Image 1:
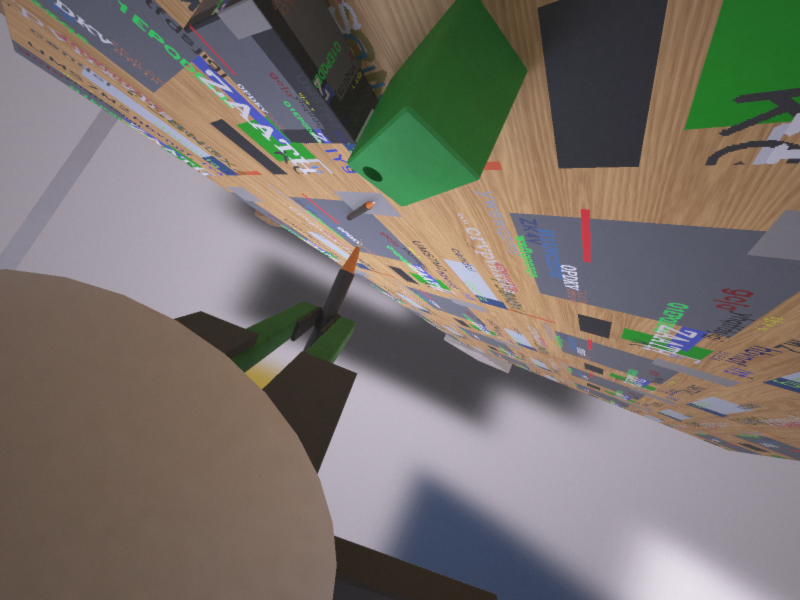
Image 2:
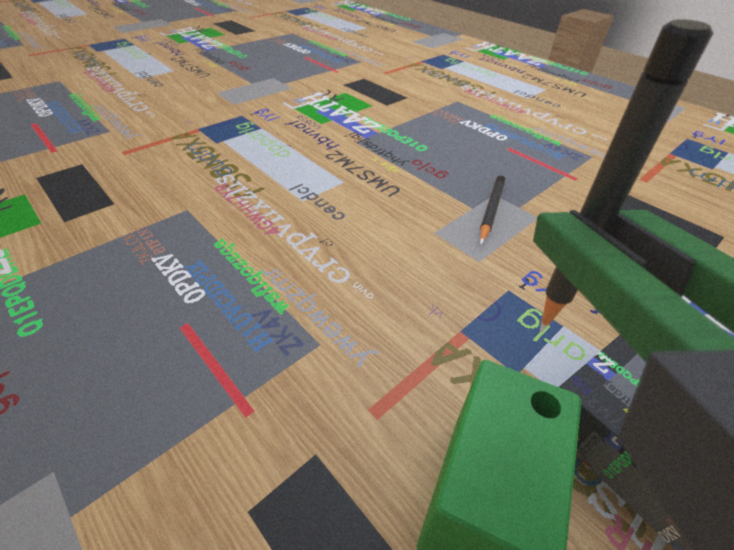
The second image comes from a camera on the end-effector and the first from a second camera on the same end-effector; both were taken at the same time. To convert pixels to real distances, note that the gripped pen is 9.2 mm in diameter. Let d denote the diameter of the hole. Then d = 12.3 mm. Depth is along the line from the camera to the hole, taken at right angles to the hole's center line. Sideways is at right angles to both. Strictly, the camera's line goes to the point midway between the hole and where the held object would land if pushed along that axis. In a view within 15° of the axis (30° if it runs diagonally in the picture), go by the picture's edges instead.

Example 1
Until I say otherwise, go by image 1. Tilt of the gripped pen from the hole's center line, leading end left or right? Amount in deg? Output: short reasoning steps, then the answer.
Leading end at (361, 239)
50 mm back along its center line: (326, 318)
If it were straight, that would be at (323, 316)
The difference has a component of 3.7 px right
At about 1.81 px/mm, that's 3.7 / 1.81 = 2.0 mm
Its tail end leans asin(2.0 / 50) = 2° that way, so its leading end points left
Answer: left, 2°
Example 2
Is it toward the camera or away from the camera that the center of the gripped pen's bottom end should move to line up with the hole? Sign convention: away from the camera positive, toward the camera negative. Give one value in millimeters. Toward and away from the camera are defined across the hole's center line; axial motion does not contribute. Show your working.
Image 1: leading end at (361, 239), hole at (372, 174)
Image 2: leading end at (541, 331), hole at (545, 404)
Let g be the gap along the axis, d the offset away from image 1's camera, and s the offset to the right in image 1
s ≈ 11.0 mm
In image 1 it looks 34.3 mm out along the axis: 0.9 g + 0.44 d - 0.02 s = 34.3
In image 2 it looks -15.3 mm across the axis (right is positive): -0.56 d - 0.83 s = -15.3
Solving: g = 33.0 mm, d = 11.0 mm
Answer: -11.0
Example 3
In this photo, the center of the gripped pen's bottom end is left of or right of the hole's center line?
right
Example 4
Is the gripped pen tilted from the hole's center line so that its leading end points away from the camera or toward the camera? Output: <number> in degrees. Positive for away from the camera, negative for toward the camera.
1
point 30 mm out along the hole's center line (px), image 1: (348, 220)
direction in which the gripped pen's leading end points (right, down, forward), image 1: [0.37, -0.92, 0.15]
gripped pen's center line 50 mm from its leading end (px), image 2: (590, 230)
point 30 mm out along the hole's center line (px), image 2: (573, 364)
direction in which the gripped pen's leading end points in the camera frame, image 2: [0.01, 0.71, 0.71]
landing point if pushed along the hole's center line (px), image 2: (516, 376)
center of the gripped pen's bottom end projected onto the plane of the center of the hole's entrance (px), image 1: (385, 192)
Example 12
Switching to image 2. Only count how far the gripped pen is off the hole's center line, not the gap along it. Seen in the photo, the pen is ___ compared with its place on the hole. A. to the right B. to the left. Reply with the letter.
B
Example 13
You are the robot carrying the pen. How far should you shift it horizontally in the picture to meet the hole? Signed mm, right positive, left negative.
+15.1 mm
